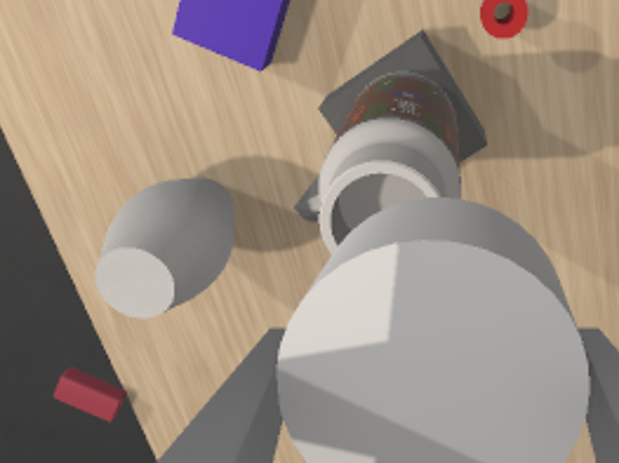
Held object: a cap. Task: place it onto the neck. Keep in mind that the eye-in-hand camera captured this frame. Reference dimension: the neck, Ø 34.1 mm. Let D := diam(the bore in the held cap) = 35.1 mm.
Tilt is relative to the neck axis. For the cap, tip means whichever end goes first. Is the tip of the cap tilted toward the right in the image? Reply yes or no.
yes
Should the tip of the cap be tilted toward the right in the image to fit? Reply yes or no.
no
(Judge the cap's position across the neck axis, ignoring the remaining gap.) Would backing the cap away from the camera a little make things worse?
No
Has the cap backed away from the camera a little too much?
No
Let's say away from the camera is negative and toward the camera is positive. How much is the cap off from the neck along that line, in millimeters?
+16 mm
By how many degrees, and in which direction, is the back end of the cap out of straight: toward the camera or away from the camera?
7°, toward the camera
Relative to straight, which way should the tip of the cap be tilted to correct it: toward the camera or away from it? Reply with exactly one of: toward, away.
toward
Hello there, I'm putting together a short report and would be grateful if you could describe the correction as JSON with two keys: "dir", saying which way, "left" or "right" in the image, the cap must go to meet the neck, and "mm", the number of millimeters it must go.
{"dir": "left", "mm": 13}
